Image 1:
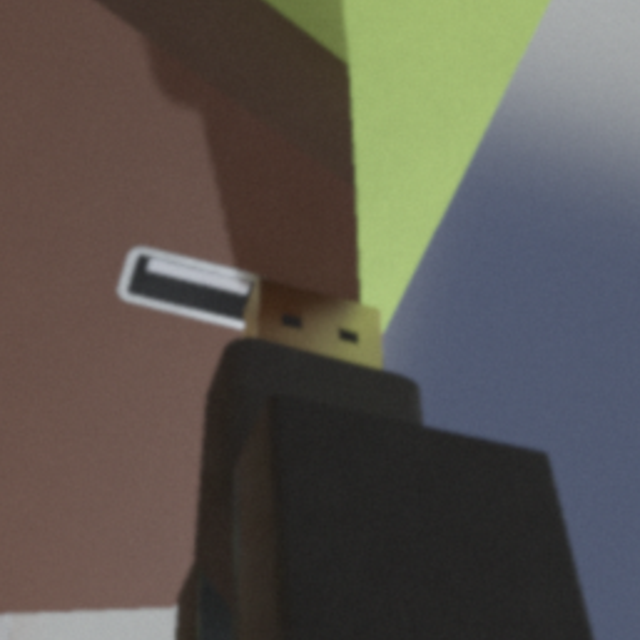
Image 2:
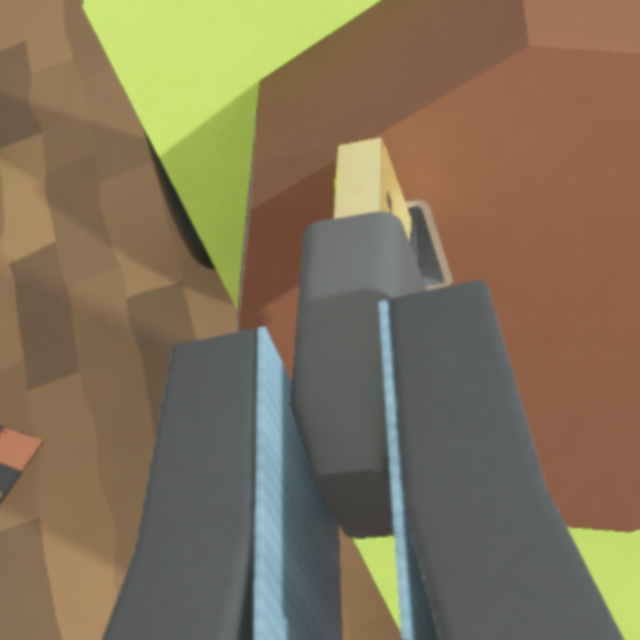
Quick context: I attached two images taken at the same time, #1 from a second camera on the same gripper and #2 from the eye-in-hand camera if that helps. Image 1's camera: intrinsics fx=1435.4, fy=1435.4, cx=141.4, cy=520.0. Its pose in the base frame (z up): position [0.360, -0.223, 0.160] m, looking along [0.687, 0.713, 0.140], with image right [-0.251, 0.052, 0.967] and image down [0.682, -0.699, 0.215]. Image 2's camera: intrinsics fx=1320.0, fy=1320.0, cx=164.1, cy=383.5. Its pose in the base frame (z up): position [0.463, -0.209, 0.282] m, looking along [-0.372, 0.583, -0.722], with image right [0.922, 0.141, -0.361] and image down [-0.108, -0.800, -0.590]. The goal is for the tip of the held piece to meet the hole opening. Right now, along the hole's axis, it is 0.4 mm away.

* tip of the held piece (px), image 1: [311, 310]
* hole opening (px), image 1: [196, 289]
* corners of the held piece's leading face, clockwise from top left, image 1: [257, 275], [381, 307], [364, 344], [243, 313]
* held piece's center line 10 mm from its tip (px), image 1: [312, 378]
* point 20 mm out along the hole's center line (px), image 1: [186, 439]
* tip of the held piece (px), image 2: [375, 182]
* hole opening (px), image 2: [410, 249]
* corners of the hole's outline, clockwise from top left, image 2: [373, 214], [420, 204], [445, 282], [401, 290]
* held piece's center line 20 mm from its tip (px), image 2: [369, 339]
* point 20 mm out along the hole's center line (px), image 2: [416, 399]
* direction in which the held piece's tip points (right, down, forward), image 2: [0.12, -0.81, 0.57]
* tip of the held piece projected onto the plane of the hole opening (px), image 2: [374, 179]
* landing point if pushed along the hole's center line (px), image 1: [311, 307]

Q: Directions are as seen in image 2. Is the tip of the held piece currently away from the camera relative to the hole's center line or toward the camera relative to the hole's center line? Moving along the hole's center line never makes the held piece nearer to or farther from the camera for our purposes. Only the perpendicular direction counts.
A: toward

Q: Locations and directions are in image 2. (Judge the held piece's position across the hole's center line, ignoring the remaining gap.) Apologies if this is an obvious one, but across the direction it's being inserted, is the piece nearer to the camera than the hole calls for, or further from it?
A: nearer

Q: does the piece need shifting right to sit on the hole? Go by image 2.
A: yes

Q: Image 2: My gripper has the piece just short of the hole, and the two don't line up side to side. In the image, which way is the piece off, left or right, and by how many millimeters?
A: Left, 3.5 mm

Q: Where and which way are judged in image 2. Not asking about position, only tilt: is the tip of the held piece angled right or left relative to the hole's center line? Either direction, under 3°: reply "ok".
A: ok

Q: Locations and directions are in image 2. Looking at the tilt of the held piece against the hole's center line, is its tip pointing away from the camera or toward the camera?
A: toward

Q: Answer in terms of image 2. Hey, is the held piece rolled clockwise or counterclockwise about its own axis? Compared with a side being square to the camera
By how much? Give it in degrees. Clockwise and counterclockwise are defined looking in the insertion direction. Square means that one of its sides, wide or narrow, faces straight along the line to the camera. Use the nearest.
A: counterclockwise, 15.8°
